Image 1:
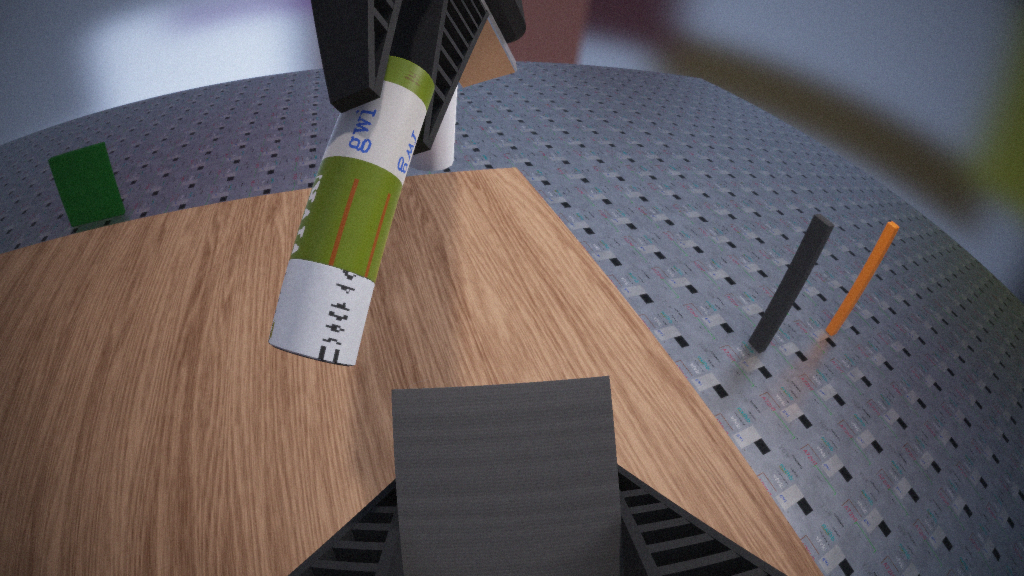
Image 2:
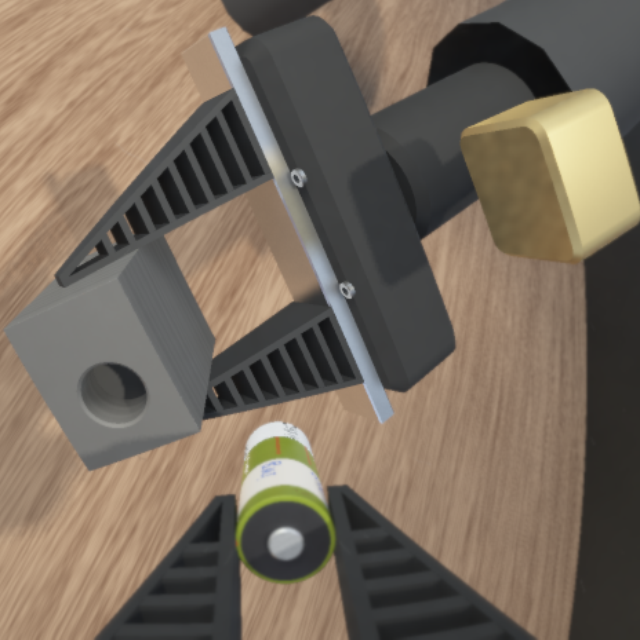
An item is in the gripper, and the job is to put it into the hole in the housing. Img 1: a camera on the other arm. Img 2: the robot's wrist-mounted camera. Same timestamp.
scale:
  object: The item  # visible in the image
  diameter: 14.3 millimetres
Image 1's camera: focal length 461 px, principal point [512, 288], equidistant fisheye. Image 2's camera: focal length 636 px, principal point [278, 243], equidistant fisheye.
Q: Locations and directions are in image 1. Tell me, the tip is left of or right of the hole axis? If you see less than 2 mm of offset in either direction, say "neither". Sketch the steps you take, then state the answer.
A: Tip at [311, 355], hole at [482, 390]
Gap along the axis ≈ 4.3 mm
Pushed straight in, it lands at [310, 383]
Its miss has a component of 169.7 px left
Scale that way ≈ 5.58 px/mm
Offset = 169.7 / 5.58 = 30.4 mm
Answer: Left

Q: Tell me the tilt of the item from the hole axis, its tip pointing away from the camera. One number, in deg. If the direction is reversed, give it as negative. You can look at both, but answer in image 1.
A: 10

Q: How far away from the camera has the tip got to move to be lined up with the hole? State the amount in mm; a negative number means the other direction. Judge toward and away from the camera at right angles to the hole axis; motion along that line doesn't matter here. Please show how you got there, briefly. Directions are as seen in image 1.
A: Image 1: tip at [311, 355], hole at [482, 390]
Image 2: tip at [277, 453], hole at [112, 395]
Let g be the gap along the axis, d the offset away from image 1's camera, and s the offset to the right in image 1
s ≈ -30.4 mm
In image 1 it looks 6.2 mm out along the axis: 1.0 g - 0.07 d - 0.01 s = 6.2
In image 2 it looks -2.9 mm out along the axis: 0.5 g + 0.76 d - 0.4 s = -2.9
Solving: g = 4.3 mm, d = -22.7 mm
Answer: 22.7

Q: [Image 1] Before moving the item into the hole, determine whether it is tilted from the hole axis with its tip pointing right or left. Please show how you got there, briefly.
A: Tip at [311, 355]
50 mm back along its center line: [397, 77]
If it were straight, that would be at [335, 97]
The difference has a component of 64.7 px right
At about 5.22 px/mm, that's 64.7 / 5.22 = 12.4 mm
Its back end leans asin(12.4 / 50) = 14° that way, so its tip points left
Answer: Left
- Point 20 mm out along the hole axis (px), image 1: [476, 297]
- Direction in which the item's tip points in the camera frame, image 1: [-0.21, 0.96, -0.17]
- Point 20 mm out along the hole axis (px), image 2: [91, 442]
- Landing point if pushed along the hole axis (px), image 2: [277, 442]

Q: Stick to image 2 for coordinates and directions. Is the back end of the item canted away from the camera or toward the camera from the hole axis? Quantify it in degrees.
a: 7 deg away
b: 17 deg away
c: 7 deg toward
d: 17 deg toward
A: d

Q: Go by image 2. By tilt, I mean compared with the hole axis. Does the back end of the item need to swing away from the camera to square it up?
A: Yes
